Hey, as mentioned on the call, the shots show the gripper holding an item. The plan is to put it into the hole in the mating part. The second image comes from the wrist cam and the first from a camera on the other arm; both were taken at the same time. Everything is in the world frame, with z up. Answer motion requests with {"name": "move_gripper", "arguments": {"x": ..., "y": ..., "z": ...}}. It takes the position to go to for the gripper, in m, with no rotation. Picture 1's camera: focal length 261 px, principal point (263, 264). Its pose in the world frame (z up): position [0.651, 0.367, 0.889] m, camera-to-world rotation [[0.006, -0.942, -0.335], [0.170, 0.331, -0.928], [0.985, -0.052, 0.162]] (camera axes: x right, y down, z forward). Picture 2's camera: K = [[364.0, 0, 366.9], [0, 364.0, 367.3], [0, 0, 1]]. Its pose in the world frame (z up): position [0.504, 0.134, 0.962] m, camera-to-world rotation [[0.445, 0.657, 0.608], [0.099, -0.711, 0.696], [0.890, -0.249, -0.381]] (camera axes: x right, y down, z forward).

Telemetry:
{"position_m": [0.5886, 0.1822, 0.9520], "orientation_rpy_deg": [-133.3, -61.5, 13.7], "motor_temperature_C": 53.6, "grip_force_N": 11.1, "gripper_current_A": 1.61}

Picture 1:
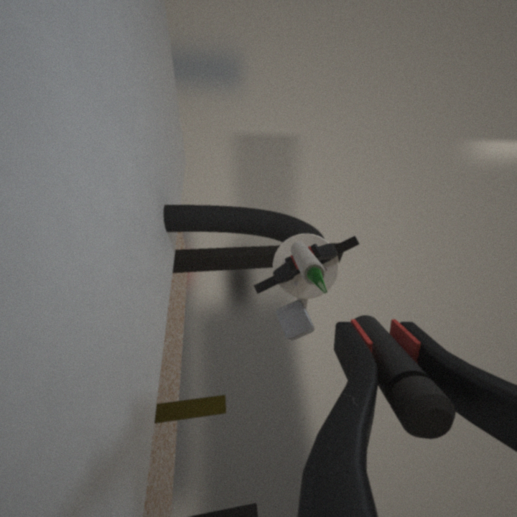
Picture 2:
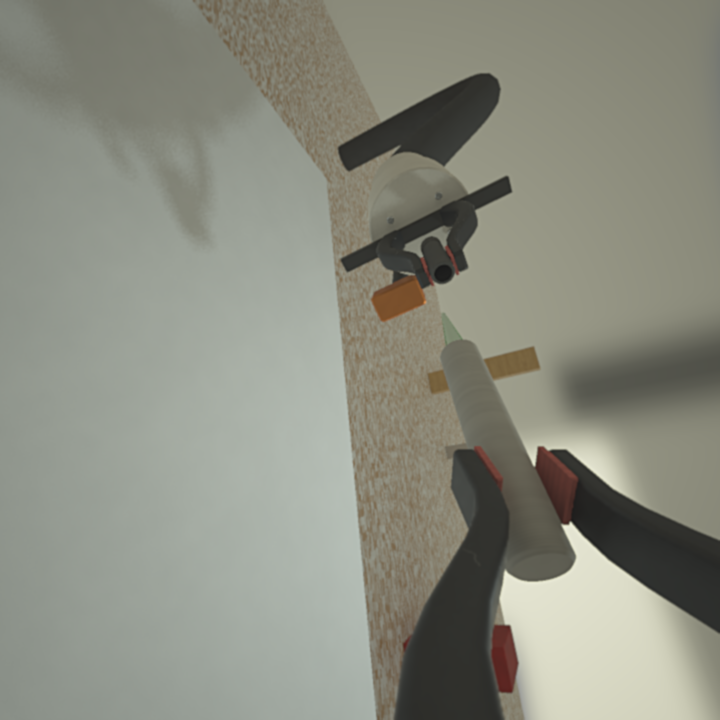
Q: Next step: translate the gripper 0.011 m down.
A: {"name": "move_gripper", "arguments": {"x": 0.5886, "y": 0.1822, "z": 0.9410}}

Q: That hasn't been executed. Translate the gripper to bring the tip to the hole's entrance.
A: {"name": "move_gripper", "arguments": {"x": 0.5885, "y": 0.2140, "z": 0.9535}}

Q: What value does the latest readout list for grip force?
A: 11.1 N
